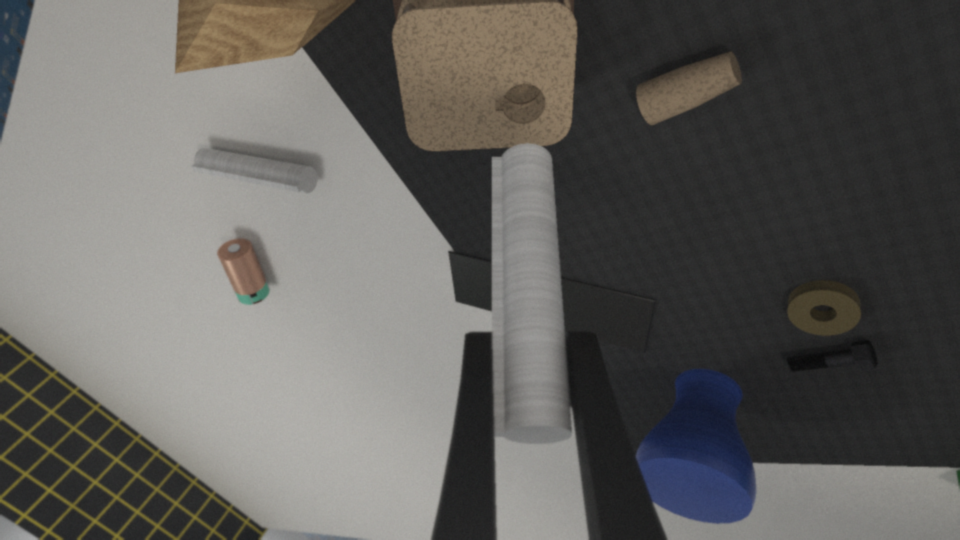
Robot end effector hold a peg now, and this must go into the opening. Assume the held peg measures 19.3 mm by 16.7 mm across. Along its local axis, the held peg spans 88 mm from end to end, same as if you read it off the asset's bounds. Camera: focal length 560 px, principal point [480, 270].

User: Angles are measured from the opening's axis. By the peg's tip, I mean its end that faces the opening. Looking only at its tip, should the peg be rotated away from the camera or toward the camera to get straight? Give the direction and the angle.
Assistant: Away from the camera, 15.1°
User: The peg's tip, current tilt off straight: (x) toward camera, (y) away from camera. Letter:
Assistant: x
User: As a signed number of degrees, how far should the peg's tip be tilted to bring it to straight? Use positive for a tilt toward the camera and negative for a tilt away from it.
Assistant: -15.1°
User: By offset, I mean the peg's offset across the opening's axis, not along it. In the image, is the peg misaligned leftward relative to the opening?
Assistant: Yes
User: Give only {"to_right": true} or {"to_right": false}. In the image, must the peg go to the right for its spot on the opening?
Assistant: {"to_right": true}
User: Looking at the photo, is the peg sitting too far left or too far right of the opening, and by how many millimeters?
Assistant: Too far left, 2 mm
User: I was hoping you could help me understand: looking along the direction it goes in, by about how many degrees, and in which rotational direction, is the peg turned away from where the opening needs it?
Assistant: 3.2° clockwise
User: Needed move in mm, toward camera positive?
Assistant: -4 mm
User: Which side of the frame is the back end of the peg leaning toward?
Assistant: Left
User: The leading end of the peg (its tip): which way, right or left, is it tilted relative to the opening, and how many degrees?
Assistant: Right, 3.0°
